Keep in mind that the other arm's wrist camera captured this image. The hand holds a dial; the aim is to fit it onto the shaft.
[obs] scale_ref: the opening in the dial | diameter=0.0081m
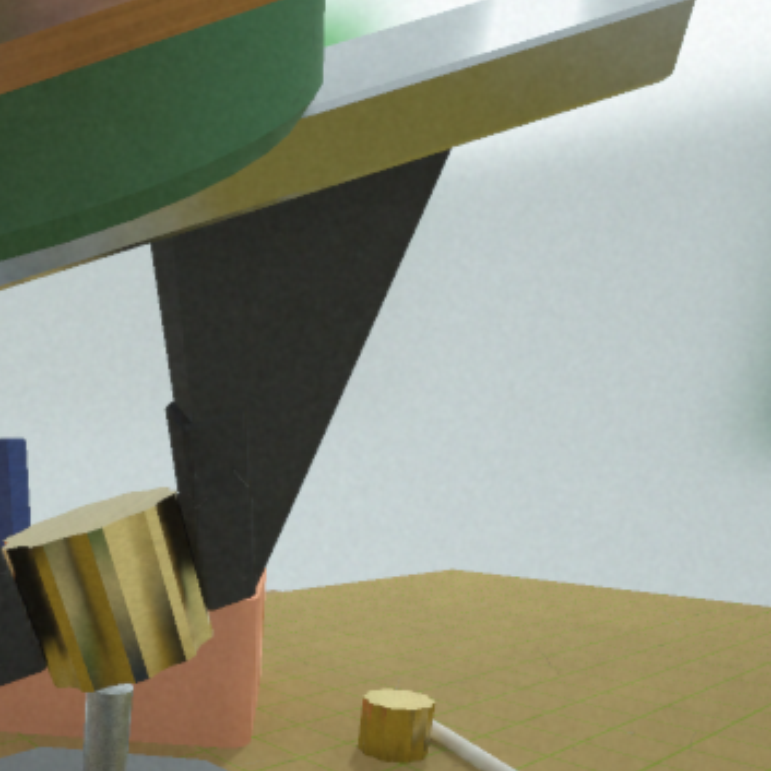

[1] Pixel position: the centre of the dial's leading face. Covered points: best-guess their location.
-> [131, 652]
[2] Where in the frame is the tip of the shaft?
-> [110, 686]
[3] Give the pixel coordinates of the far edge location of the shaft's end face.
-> [110, 678]
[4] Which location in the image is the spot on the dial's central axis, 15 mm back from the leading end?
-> [101, 561]
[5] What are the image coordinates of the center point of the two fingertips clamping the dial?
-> [121, 627]
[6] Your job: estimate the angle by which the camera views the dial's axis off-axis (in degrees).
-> 71
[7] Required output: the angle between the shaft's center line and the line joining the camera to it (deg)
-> 71
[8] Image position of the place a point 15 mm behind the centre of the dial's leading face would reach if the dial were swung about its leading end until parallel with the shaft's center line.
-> [138, 556]
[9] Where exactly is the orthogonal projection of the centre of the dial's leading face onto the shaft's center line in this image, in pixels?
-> [112, 645]
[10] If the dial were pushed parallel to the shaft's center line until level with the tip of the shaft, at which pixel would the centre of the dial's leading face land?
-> [127, 693]
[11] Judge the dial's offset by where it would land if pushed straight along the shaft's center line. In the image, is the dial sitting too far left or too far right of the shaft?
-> Right
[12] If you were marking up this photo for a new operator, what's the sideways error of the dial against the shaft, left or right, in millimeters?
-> Right, 3.0 mm
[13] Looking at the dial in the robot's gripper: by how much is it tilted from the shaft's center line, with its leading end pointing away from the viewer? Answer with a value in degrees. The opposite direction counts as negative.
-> 4
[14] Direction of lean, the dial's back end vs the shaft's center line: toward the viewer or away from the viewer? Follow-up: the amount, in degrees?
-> 4° toward
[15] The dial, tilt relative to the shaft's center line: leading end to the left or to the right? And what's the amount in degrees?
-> 21° right
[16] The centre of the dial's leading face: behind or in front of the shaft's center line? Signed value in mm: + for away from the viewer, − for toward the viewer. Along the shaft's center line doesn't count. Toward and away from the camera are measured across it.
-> -3.0
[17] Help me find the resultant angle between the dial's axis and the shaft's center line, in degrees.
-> 21
